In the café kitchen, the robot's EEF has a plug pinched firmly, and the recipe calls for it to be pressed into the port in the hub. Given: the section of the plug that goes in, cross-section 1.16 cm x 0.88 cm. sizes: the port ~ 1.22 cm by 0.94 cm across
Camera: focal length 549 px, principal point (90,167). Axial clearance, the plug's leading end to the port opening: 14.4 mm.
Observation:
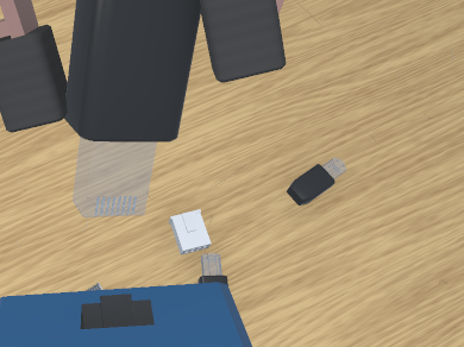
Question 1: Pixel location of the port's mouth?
(116,314)

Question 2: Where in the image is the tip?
(107,208)

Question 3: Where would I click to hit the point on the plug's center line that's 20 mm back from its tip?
(123,101)

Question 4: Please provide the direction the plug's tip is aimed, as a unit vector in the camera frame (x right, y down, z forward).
[-0.12, 0.92, 0.36]

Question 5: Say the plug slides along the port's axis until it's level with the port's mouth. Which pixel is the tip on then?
(113,277)

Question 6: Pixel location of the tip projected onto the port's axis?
(110,238)

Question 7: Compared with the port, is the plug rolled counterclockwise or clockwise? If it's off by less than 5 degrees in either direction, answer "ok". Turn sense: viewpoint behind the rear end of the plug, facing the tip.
Counterclockwise

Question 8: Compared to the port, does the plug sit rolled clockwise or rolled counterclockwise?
Counterclockwise

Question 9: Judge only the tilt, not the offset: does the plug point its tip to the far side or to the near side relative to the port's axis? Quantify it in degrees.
1 degree to the far side

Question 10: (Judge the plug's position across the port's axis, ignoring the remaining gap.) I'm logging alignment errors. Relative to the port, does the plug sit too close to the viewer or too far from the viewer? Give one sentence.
It sits too far from the viewer.

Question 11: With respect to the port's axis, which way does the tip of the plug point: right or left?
Left

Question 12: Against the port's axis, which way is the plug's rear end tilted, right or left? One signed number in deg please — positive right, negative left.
+12
